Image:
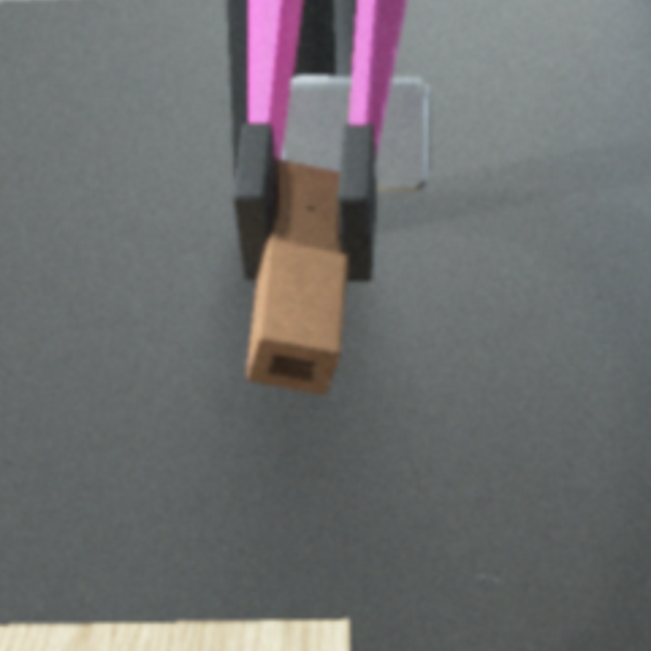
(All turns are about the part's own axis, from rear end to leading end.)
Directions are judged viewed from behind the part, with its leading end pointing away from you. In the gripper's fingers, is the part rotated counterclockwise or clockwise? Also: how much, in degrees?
Counterclockwise, 16°
